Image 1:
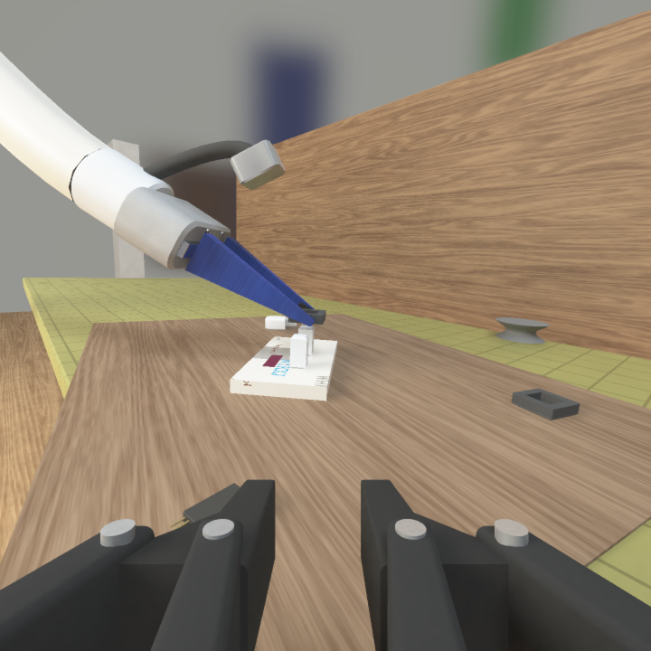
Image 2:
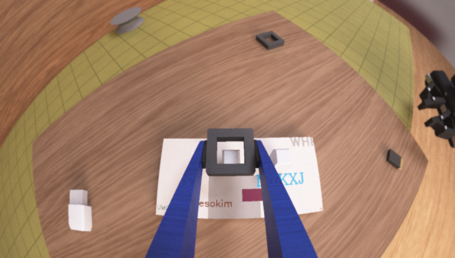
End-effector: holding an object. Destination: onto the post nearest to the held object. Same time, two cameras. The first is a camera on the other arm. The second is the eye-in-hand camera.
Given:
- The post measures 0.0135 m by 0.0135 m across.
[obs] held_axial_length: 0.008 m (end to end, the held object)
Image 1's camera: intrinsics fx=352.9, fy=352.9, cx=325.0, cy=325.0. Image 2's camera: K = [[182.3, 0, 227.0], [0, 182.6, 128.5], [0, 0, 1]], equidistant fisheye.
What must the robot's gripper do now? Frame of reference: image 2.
It's lined up and straight, so guide it straight on.
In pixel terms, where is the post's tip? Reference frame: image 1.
(306, 326)
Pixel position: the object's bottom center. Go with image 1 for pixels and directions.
(307, 320)
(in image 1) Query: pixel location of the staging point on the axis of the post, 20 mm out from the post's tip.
(307, 305)
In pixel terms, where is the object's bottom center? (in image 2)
(230, 154)
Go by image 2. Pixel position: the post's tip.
(231, 157)
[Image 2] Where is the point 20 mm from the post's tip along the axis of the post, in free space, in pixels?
(231, 147)
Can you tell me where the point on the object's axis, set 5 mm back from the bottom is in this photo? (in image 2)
(230, 151)
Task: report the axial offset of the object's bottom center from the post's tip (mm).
5.9
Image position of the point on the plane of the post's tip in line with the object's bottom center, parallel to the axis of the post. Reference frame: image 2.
(230, 156)
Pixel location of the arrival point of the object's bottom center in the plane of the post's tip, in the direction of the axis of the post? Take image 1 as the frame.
(307, 326)
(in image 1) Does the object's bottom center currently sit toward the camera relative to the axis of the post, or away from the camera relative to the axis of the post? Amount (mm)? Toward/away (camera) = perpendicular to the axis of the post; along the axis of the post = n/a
0.4 mm away
